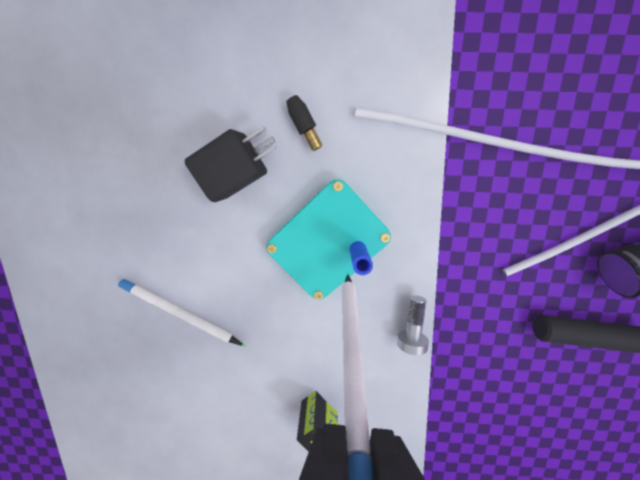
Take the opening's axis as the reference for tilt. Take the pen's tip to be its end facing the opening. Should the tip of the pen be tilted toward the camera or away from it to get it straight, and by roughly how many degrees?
Away from the camera, 9°

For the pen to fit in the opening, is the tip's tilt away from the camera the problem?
No

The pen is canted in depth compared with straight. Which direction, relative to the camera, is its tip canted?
Toward the camera

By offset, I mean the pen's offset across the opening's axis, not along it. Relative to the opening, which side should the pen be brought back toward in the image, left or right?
Right

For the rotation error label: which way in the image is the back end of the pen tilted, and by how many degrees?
Left, 3°

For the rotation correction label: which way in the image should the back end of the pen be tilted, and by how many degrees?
Right, 3°

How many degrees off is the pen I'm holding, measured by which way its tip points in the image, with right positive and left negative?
3°
